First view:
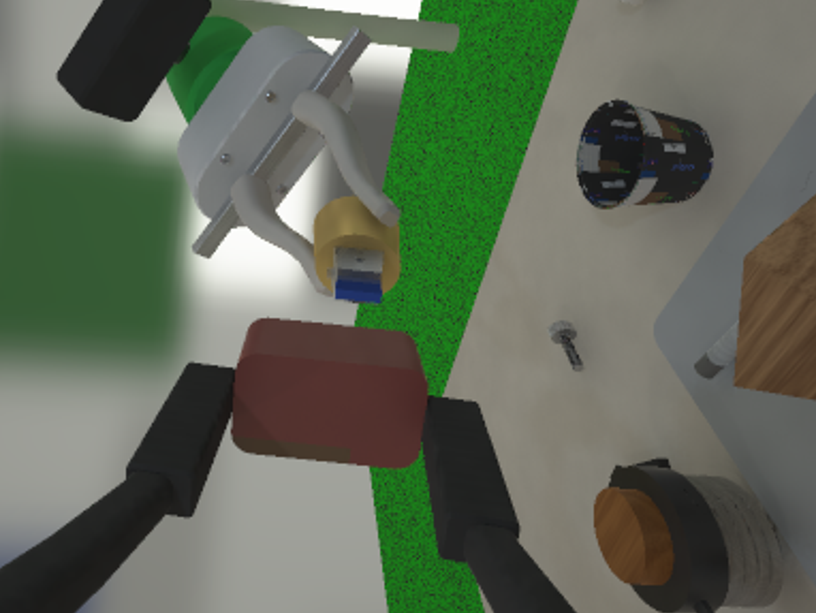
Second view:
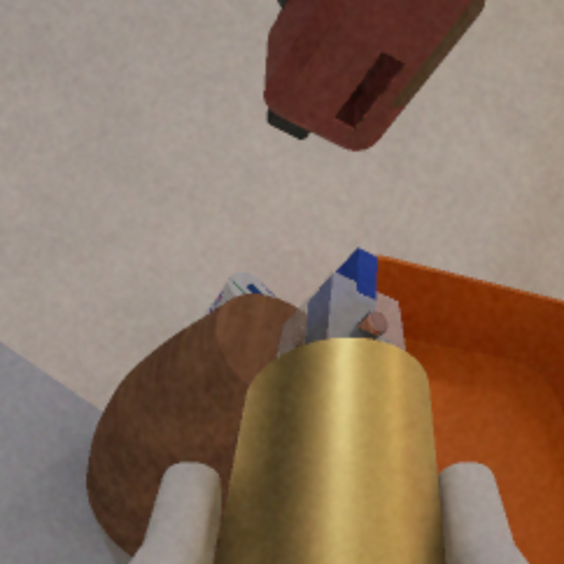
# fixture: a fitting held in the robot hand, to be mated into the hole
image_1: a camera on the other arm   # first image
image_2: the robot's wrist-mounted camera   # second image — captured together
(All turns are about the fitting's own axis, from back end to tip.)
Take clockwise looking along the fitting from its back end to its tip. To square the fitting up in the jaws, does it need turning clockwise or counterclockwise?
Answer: Counterclockwise
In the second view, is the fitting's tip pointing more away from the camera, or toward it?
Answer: Away
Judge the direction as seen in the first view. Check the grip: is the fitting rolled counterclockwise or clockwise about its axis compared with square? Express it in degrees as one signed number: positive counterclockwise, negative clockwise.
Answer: 32
